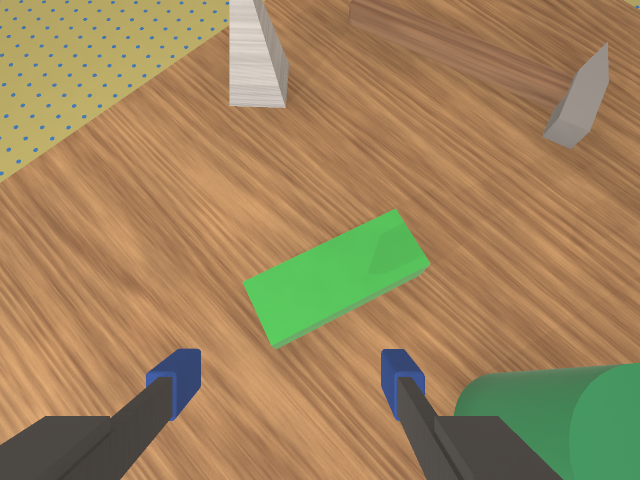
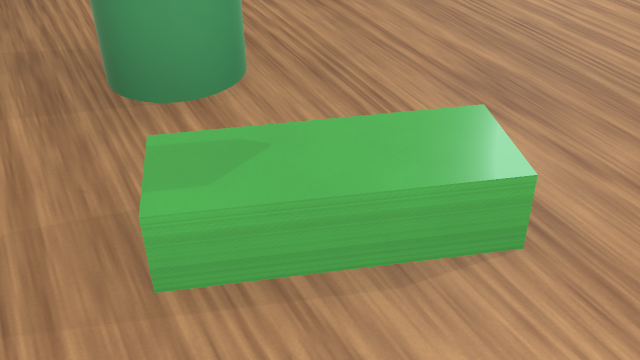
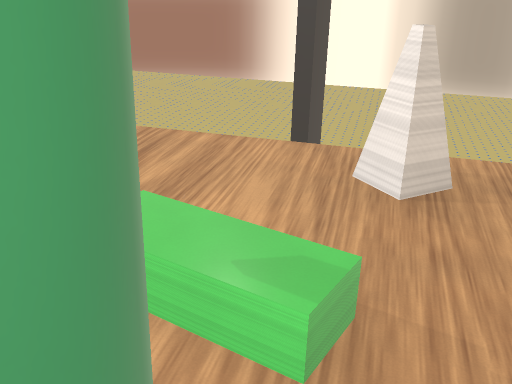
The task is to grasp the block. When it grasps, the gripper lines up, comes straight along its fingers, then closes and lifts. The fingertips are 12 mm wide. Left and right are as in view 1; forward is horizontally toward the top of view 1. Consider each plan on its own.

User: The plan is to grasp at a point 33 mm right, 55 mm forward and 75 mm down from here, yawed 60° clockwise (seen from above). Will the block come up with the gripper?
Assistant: Yes

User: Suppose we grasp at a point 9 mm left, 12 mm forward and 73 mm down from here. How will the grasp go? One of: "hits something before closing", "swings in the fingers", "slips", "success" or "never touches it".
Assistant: slips

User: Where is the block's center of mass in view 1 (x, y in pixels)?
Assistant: [336, 278]
